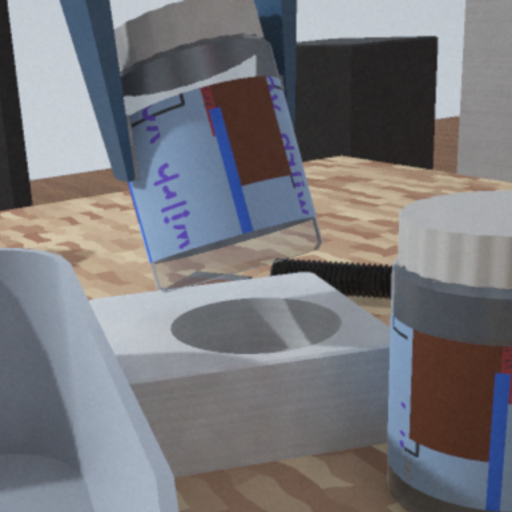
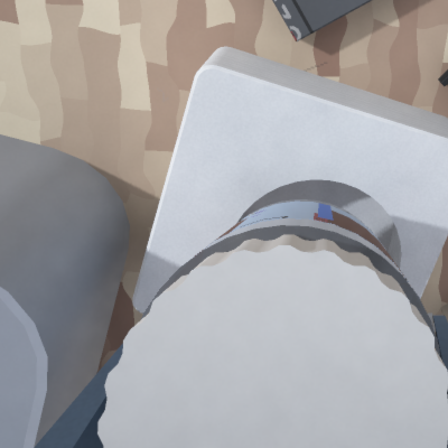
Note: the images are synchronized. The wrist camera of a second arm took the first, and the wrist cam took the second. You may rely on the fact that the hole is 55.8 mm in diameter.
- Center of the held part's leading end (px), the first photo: (240, 271)
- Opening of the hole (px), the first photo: (254, 323)
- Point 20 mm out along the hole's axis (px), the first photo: (253, 264)
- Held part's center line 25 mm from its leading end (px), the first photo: (219, 195)
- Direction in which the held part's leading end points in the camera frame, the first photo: [0.27, 0.96, 0.06]
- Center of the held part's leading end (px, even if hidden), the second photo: (300, 294)
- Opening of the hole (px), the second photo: (315, 260)
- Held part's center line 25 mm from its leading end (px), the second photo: (296, 319)
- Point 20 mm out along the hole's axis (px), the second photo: (316, 297)
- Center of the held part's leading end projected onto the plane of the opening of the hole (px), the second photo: (300, 260)
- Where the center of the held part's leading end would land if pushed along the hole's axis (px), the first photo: (242, 326)
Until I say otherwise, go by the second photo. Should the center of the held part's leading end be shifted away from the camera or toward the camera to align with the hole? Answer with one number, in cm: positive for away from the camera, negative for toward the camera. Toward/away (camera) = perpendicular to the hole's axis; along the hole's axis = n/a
0.03
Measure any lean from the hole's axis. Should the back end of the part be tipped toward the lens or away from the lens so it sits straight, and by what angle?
Away from the lens, 21°
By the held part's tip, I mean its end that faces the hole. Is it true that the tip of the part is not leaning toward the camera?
Yes
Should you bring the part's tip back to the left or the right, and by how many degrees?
The left, 2°
